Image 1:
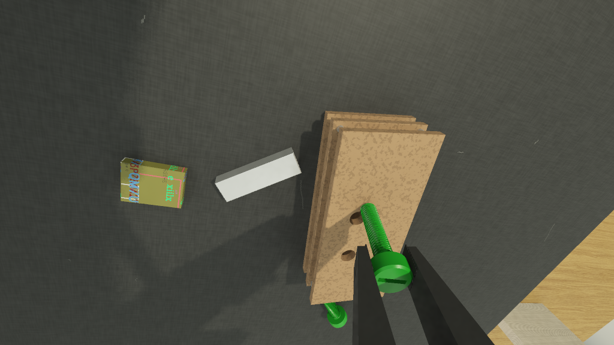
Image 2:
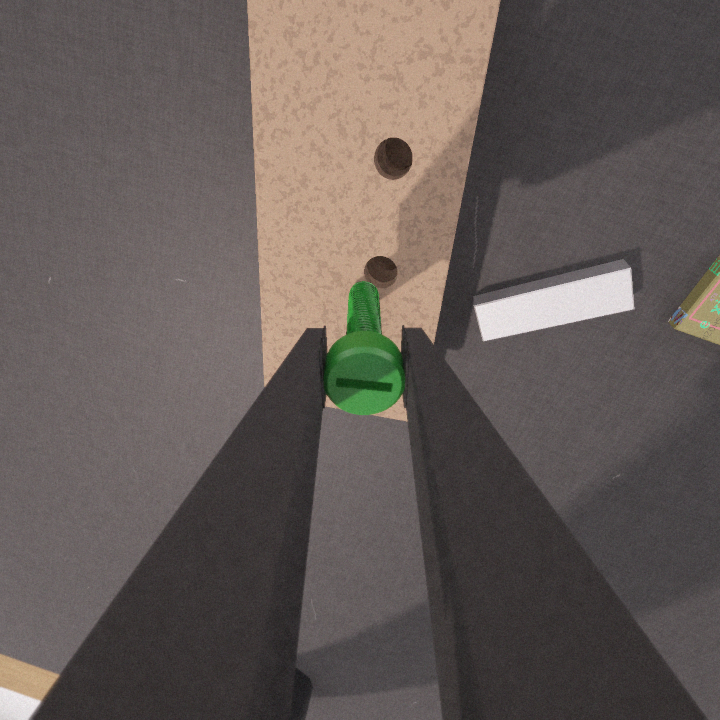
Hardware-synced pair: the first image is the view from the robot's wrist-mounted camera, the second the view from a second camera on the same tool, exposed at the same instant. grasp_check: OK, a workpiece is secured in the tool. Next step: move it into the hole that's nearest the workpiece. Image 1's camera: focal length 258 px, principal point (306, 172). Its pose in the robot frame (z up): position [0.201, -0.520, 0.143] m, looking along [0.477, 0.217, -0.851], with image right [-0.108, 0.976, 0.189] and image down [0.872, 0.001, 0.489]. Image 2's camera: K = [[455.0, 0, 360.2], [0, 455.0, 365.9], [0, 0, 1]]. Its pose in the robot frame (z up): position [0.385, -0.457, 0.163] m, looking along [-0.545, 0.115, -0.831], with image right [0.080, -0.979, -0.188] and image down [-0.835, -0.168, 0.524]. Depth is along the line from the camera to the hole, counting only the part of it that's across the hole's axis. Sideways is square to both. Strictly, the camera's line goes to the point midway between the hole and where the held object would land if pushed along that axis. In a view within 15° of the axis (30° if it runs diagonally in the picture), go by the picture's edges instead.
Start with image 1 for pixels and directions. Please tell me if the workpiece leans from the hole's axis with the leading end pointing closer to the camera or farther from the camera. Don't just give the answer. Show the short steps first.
If it were straight, the workpiece would be seen about 45° from end-on
It's seen about 40° from end-on
Its rear end leans 45 - 40 = 5° closer to the camera, so its leading end points farther from the camera
Final answer: farther
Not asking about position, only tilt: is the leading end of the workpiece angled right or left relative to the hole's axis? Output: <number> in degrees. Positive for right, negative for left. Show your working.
Leading end at (367, 208)
50 mm back along its center line: (385, 262)
If it were straight, that would be at (401, 261)
The difference has a component of 13.9 px left
At about 1.74 px/mm, that's 13.9 / 1.74 = 8.0 mm
Its rear end leans asin(8.0 / 50) = 9° that way, so its leading end points right
Final answer: 9
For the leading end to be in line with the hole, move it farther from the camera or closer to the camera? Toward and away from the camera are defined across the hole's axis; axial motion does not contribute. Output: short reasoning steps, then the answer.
Image 1: leading end at (367, 208), hole at (357, 218)
Image 2: leading end at (363, 294), hole at (380, 272)
Let g be the gap along the axis, d the offset away from image 1's camera, and s the offset to the right in image 1
s ≈ 10.1 mm
In image 1 it looks -2.6 mm out along the axis: 0.71 g + 0.7 d - 0.02 s = -2.6
In image 2 it looks 10.4 mm out along the axis: 0.38 g - 0.57 d + 0.73 s = 10.4
Solving: g = 1.1 mm, d = -4.6 mm
Final answer: farther
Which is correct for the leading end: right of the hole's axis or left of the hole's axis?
right
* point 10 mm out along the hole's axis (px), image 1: (362, 227)
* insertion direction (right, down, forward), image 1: [-0.19, -0.49, 0.85]
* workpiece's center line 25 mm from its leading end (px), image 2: (364, 323)
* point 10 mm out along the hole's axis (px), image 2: (376, 282)
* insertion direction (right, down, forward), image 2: [0.19, -0.52, 0.83]
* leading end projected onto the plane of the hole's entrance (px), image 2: (364, 293)
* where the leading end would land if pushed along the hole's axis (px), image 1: (367, 208)
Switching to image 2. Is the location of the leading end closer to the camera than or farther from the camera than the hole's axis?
farther
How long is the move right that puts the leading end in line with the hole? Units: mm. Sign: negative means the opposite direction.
2.5
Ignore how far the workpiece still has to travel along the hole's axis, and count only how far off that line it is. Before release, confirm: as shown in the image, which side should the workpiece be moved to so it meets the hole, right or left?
Right
